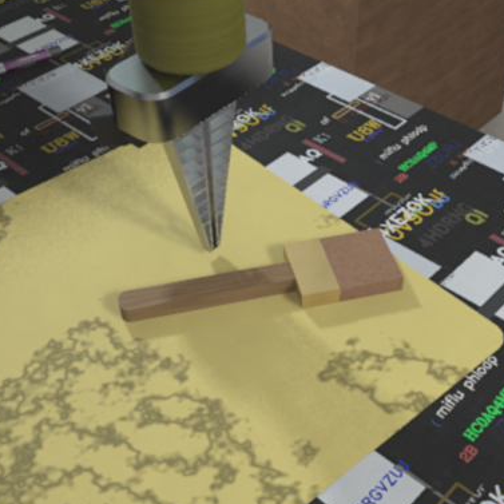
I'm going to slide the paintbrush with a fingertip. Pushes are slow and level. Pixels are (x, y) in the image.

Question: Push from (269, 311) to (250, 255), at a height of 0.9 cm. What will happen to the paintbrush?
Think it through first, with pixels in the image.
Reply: In the image, it goes mostly up.
The center of mass is at (290, 276).
The push's line passes left of the center of mass.
Pushing up, left of the center of mass, turns it clockwise.
Answer: It slides, and turns clockwise by about 30° (seen from above).
